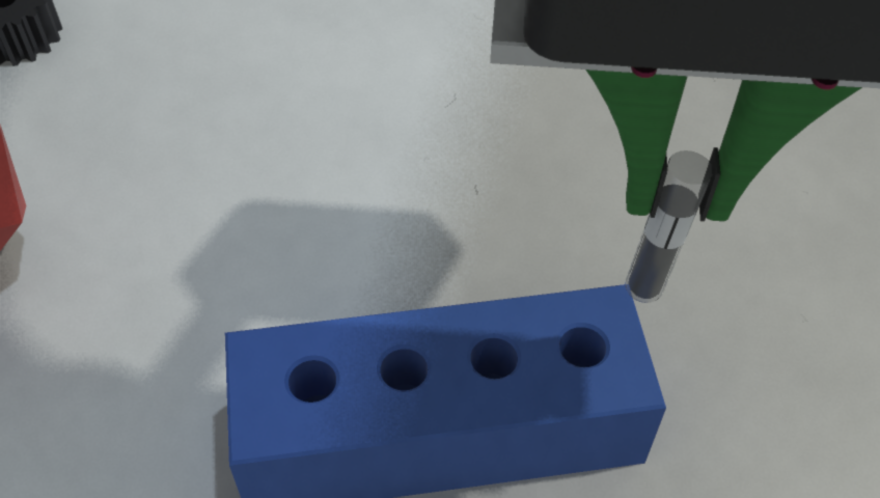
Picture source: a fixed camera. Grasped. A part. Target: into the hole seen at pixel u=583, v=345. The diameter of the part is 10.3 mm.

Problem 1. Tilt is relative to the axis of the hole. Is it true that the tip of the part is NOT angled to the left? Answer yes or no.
no
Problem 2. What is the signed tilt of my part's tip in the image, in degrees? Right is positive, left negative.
-3.2°
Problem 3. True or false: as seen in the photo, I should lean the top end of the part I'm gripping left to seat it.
True
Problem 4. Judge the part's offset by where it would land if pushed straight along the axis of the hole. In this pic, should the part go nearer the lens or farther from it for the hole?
Nearer
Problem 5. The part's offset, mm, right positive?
12 mm
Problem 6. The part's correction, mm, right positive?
-12 mm
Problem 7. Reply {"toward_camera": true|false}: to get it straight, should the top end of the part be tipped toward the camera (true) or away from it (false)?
{"toward_camera": true}
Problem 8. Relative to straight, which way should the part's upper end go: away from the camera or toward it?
Its upper end should go toward the camera.
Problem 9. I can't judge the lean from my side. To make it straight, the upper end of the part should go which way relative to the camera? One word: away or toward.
toward
